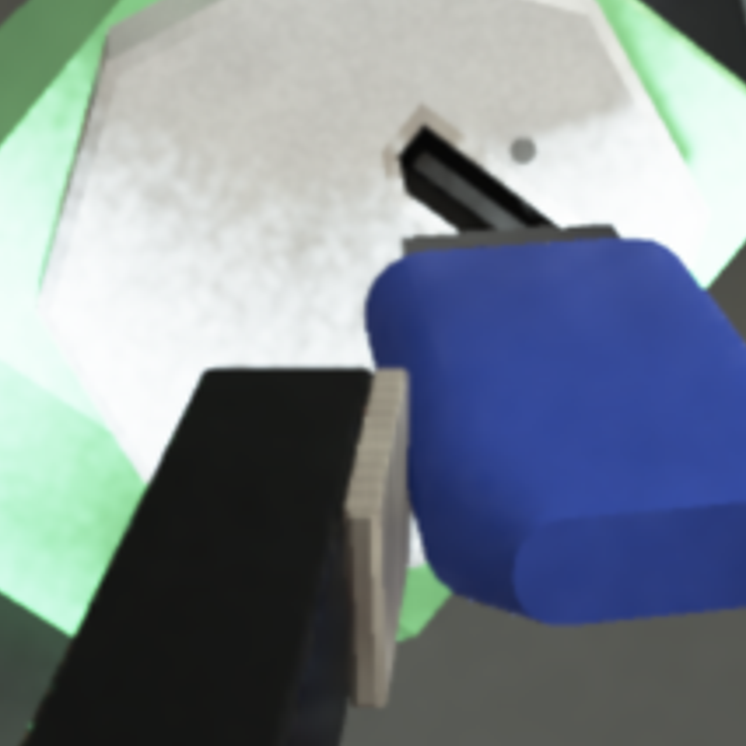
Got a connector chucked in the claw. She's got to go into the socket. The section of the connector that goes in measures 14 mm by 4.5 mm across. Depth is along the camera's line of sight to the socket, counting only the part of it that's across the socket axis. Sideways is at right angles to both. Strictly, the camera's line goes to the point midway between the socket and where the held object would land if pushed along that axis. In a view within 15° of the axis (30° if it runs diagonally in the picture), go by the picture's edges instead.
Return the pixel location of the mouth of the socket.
[477, 205]

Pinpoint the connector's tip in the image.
[507, 260]

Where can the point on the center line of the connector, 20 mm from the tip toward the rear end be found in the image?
[558, 363]

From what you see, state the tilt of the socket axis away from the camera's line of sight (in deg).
20.3

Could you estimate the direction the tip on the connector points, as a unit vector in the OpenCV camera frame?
[-0.19, -0.16, 0.97]

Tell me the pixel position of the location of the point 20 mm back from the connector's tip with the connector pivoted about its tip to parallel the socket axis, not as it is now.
[558, 380]

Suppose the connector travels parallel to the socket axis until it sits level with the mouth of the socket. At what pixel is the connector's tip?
[466, 164]

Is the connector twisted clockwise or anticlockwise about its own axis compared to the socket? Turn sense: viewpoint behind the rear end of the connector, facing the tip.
anticlockwise

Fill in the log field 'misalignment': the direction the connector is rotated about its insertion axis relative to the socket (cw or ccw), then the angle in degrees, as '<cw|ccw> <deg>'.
ccw 40.4

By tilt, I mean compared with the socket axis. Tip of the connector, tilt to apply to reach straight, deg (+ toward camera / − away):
2.7°
